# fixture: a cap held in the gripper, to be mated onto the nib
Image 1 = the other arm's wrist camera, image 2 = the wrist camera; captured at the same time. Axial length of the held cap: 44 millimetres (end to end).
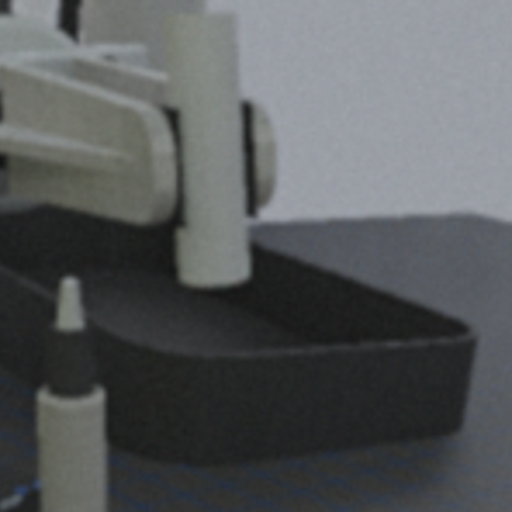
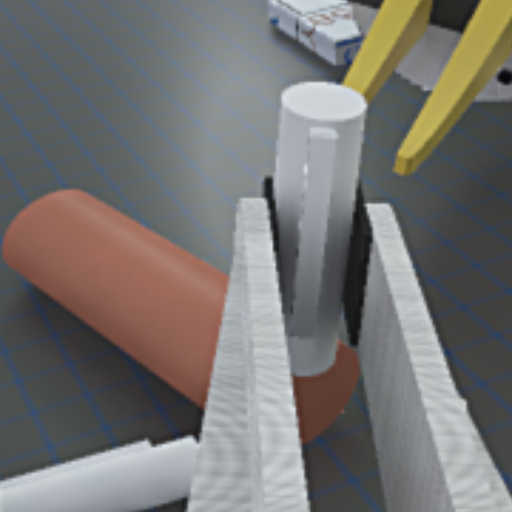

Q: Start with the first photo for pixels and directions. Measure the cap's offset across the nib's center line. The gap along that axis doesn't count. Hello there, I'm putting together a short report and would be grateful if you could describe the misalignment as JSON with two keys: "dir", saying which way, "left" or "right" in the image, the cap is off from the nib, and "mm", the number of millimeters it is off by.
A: {"dir": "right", "mm": 24.5}
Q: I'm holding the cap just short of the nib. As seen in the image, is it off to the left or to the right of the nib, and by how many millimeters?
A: To the right, 24.5 mm
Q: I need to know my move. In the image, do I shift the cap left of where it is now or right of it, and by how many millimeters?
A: Left of it, 24.5 mm
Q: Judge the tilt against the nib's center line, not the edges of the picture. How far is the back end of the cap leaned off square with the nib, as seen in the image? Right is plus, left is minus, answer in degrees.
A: -5°
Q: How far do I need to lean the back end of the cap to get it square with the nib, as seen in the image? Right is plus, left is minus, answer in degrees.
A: 5°
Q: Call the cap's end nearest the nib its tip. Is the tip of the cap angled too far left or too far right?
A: Too far right
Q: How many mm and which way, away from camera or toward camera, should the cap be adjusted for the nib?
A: 2.9 mm away from the camera.
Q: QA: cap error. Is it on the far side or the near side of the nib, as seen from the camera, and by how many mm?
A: Near side, 2.9 mm
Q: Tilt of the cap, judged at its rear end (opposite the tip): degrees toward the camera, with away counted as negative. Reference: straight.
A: -2°
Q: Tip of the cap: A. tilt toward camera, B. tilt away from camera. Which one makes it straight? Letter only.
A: B
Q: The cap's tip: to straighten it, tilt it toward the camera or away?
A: Away, by 2°.
